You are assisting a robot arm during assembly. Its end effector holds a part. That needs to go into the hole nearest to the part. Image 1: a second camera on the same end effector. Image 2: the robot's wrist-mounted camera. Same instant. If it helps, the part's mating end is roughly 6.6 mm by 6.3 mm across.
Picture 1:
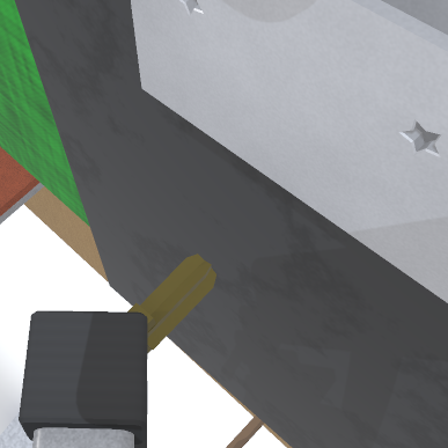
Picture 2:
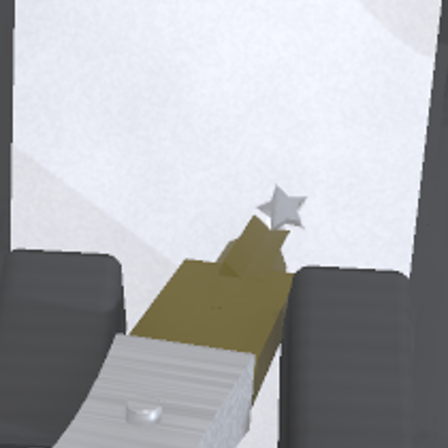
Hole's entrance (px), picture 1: (421, 139)
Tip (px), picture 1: (205, 263)
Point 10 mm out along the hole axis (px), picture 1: (385, 177)
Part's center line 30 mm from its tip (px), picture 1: (73, 400)
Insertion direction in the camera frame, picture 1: [0.71, -0.67, 0.22]
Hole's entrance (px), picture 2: (281, 211)
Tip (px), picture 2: (265, 240)
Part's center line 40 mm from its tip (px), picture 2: (162, 416)
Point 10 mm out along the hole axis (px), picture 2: (275, 234)
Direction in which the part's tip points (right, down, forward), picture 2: [0.20, -0.25, 0.95]
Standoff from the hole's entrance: 42 mm
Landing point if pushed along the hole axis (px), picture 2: (294, 138)
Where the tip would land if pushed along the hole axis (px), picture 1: (369, 104)
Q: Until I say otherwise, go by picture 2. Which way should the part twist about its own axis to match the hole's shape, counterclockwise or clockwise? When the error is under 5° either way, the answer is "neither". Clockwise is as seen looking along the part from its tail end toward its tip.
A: neither
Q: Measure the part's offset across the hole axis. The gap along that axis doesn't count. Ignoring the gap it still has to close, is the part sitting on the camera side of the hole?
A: Yes
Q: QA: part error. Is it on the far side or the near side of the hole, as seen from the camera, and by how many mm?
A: Near side, 11 mm
